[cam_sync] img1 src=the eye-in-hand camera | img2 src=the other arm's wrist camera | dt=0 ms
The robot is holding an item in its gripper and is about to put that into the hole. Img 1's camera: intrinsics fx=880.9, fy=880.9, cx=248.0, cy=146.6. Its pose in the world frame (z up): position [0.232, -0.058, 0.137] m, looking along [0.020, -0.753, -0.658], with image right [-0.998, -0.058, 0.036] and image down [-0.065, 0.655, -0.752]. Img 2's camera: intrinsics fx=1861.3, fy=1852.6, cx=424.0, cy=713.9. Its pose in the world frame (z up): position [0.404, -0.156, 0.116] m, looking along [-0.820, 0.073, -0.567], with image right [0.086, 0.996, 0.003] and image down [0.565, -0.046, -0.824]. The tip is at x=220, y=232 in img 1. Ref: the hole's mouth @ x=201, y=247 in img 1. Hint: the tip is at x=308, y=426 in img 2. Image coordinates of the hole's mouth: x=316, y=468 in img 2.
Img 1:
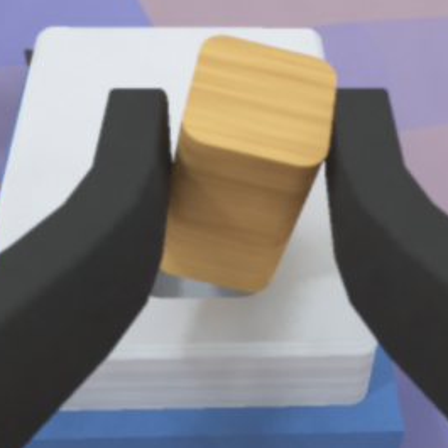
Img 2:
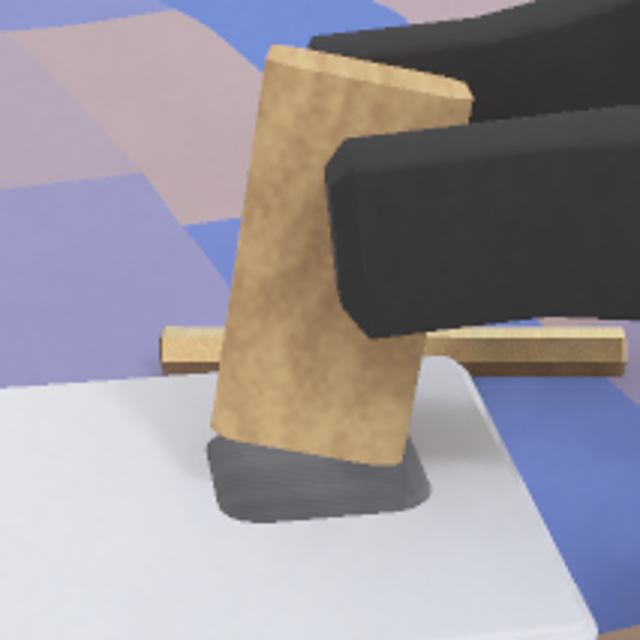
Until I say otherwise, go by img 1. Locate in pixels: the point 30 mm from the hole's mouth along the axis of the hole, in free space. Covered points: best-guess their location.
x=201, y=97
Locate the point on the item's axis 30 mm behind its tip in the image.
x=256, y=114
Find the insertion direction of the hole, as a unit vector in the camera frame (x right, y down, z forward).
[-0.04, 0.75, 0.66]
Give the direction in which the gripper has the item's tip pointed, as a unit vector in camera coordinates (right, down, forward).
[-0.18, 0.59, 0.79]
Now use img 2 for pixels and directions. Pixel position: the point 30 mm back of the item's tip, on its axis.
x=362, y=111
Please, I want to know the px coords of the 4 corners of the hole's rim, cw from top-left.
x=201, y=431, x=401, y=415, x=440, y=508, x=222, y=527
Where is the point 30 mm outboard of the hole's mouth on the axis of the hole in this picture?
x=306, y=163
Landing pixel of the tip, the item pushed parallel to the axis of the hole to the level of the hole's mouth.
x=309, y=455
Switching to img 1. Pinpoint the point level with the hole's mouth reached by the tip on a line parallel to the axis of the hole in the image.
x=220, y=245
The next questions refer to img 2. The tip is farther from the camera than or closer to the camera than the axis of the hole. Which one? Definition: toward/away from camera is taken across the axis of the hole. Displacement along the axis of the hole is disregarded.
farther
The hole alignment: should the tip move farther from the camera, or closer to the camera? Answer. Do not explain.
closer
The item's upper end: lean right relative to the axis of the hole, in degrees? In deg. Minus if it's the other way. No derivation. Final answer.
11
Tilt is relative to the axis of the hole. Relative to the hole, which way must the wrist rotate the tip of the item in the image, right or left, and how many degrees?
Right, 11 degrees
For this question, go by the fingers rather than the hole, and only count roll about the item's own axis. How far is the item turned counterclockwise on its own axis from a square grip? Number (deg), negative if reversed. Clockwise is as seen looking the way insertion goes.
-9
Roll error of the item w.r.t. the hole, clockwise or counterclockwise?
clockwise
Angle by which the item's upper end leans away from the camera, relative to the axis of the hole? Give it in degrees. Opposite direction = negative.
10
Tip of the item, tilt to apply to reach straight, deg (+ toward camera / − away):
-10°
